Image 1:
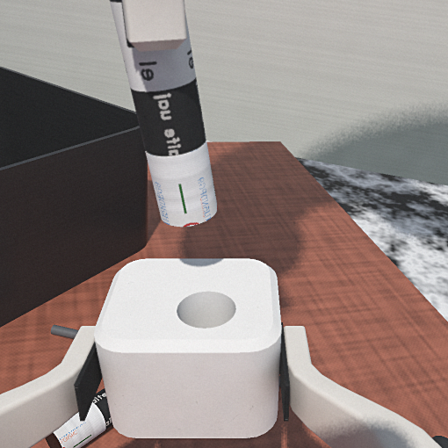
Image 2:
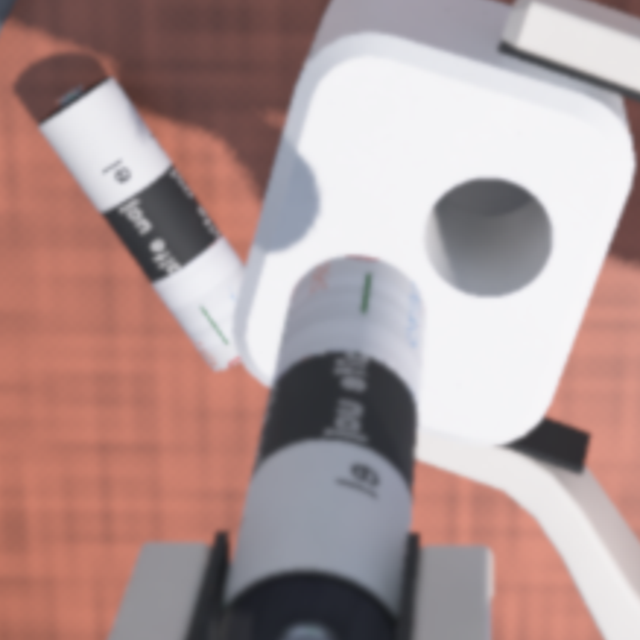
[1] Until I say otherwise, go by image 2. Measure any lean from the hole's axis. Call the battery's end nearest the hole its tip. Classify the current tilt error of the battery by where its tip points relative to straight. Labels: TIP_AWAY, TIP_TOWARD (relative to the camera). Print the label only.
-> TIP_TOWARD

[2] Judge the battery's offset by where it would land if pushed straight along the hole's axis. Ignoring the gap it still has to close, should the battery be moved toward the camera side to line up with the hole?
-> Yes

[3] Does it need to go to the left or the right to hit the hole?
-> right

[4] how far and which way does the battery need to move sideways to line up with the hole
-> 13.1 mm right
